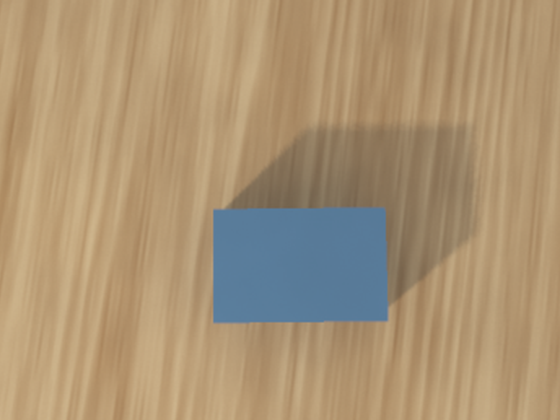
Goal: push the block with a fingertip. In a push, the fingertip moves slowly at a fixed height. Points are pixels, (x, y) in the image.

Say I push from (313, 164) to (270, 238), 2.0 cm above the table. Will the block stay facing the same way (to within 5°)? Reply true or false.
false
